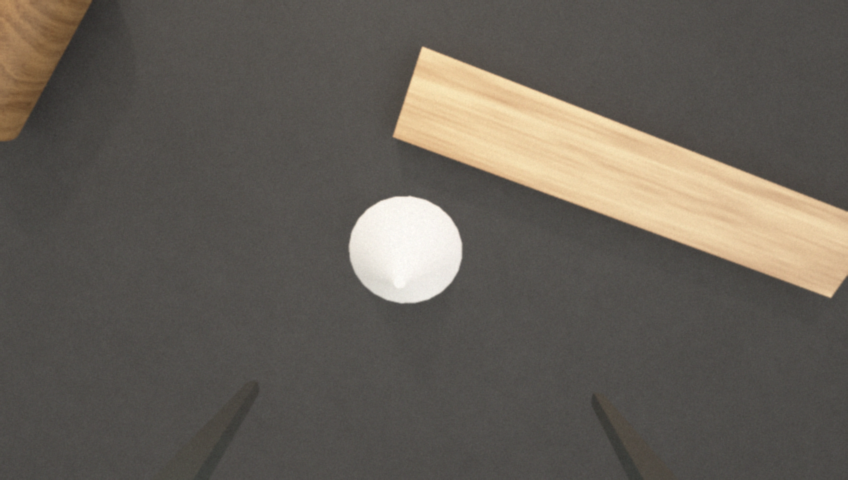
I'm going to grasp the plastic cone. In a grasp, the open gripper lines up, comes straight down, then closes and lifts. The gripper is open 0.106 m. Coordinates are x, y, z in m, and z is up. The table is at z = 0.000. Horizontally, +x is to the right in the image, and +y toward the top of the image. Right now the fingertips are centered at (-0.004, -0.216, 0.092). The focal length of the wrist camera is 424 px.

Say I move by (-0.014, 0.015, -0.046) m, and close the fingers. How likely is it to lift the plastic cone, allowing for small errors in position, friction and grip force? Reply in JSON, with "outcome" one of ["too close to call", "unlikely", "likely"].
{"outcome": "unlikely"}

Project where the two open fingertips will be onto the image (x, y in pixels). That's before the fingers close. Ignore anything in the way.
(264, 283) and (522, 291)

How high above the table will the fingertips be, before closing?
0.046 m
